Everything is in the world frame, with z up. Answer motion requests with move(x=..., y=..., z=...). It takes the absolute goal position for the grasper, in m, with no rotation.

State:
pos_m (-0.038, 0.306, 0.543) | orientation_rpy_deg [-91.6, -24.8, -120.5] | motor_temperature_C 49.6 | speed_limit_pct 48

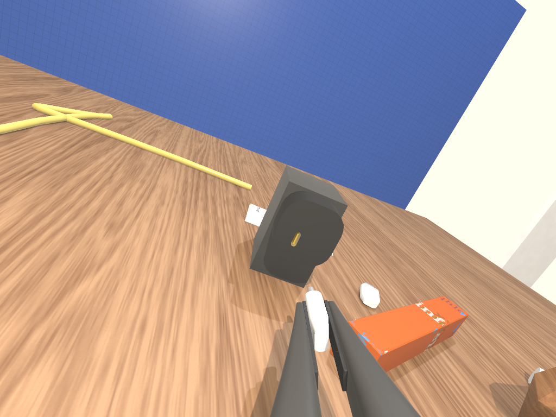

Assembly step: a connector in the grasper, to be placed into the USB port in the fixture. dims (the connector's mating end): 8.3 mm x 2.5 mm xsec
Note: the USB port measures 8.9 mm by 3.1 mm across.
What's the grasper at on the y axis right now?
0.306
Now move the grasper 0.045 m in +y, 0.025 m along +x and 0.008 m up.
move(x=-0.013, y=0.351, z=0.551)
